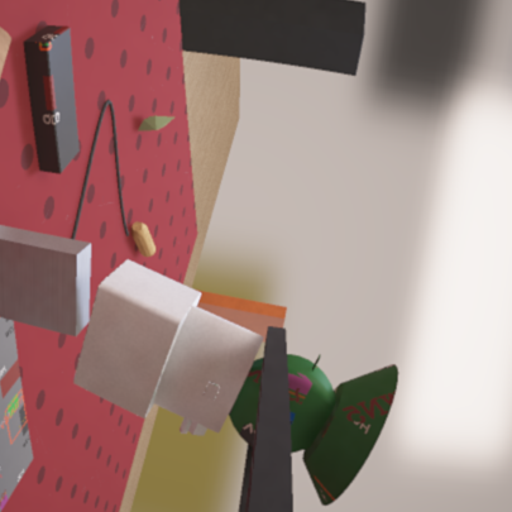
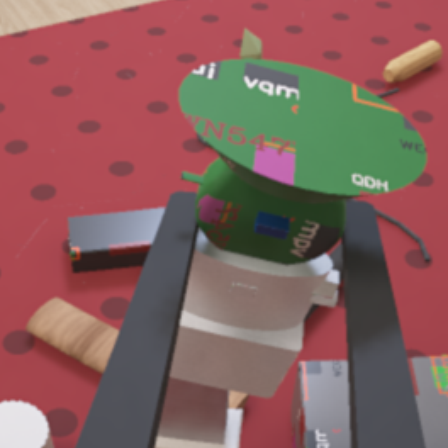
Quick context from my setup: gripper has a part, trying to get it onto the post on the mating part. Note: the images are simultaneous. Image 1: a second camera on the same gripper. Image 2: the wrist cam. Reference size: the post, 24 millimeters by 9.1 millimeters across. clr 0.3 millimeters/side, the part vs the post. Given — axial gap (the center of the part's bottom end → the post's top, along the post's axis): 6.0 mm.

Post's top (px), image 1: (83, 290)
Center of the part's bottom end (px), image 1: (99, 322)
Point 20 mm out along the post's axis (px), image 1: (154, 305)
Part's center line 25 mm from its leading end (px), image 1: (184, 362)
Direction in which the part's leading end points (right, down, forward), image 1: [-0.91, -0.40, 0.11]
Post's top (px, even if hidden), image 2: (181, 357)
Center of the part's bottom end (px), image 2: (208, 354)
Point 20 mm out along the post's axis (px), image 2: (181, 304)
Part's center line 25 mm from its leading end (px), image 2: (234, 293)
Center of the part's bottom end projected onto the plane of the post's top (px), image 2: (207, 369)
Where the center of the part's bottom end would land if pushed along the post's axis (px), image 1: (78, 317)
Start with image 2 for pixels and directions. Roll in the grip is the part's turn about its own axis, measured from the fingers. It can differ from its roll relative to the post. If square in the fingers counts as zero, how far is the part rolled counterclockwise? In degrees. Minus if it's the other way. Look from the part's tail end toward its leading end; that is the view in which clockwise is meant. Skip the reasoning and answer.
-1
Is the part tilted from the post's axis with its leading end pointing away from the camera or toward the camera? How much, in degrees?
Away, 6°
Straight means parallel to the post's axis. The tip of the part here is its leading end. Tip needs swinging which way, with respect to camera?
Toward the camera.
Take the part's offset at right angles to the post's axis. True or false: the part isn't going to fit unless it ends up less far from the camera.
False
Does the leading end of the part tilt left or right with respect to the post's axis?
Left
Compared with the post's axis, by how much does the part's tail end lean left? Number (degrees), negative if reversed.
-12
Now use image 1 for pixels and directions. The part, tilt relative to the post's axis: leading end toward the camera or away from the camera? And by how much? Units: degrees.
Toward, 3°
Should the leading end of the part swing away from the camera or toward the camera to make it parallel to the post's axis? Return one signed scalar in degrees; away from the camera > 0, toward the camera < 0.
3
